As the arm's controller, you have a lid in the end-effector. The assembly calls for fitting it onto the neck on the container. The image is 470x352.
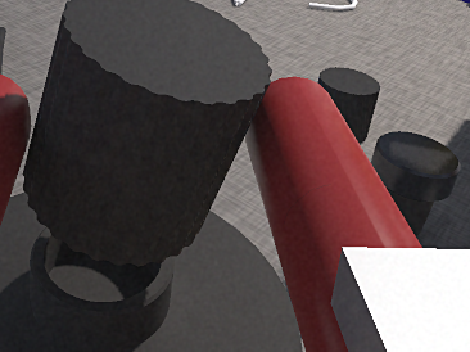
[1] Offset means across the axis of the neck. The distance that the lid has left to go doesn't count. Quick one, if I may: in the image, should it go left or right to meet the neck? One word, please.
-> left
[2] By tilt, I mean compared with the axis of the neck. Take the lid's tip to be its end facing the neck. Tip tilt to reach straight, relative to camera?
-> 5° toward the camera.
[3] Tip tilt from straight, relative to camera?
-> 5° away from the camera.
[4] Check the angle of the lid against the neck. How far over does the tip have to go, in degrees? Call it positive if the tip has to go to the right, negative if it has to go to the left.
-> +12°
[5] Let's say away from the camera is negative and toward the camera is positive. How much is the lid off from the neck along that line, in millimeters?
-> +1.3 mm
